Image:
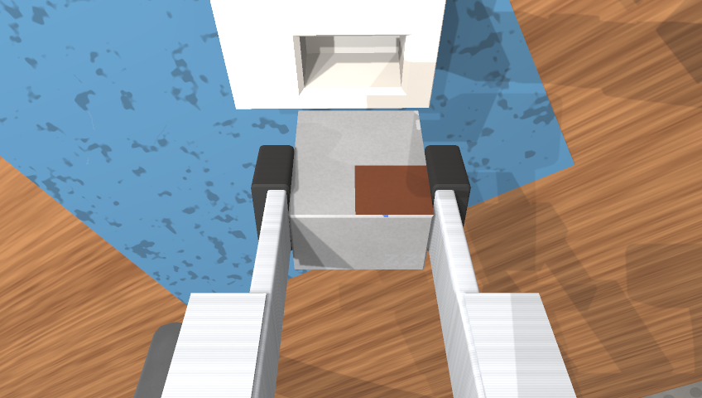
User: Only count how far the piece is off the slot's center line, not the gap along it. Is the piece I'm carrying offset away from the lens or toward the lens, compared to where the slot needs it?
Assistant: It's offset toward the lens.

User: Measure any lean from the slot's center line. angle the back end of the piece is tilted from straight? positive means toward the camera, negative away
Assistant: +7°

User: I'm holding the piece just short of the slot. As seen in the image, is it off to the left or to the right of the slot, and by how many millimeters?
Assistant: To the right, 1.4 mm
